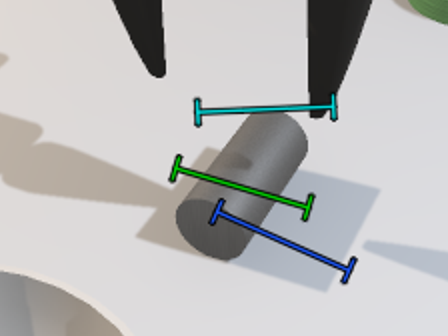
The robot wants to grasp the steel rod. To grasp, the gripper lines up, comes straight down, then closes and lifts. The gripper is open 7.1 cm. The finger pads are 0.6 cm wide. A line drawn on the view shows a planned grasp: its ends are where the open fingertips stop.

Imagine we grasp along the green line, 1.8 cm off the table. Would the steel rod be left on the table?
No.
